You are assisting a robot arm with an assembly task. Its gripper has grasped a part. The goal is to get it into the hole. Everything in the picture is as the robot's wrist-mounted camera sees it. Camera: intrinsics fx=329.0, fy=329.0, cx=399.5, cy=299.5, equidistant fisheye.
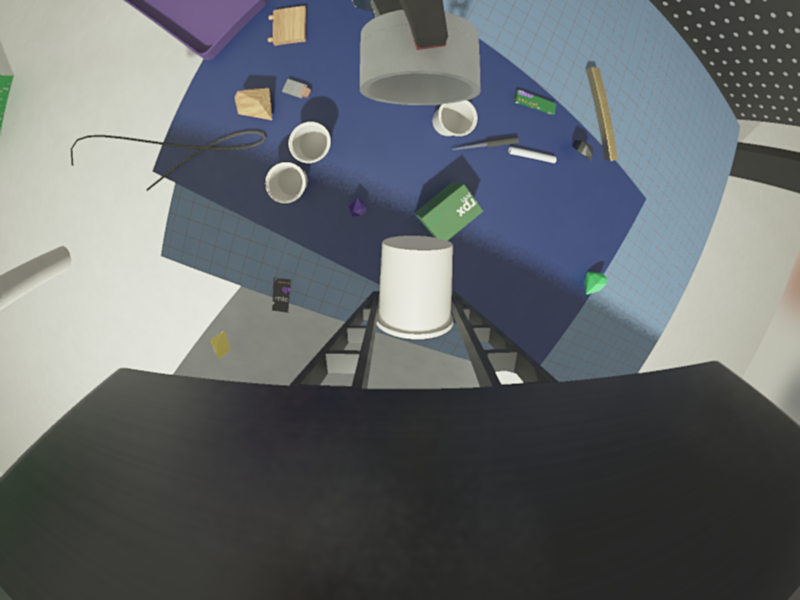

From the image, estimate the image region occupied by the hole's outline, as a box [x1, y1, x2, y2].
[367, 73, 473, 103]
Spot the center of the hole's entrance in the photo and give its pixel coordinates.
(420, 90)
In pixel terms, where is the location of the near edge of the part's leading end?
(417, 250)
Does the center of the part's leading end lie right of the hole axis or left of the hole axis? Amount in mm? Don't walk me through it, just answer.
Left, 0.9 mm
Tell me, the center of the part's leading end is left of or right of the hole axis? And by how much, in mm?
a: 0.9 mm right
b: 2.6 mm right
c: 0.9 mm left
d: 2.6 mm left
c
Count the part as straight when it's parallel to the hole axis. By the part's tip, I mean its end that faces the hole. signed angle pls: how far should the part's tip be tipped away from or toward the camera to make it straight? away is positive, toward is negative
+3°
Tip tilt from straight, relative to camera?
3° toward the camera.
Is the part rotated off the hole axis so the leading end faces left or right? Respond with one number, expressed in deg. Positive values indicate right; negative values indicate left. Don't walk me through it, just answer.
1
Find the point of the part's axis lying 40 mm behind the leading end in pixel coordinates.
(414, 316)
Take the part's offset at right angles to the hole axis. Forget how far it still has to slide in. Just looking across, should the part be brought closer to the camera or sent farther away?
closer
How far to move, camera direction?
36.6 mm toward the camera.
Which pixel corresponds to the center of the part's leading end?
(417, 242)
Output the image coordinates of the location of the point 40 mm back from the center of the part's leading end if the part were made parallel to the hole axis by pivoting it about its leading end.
(416, 318)
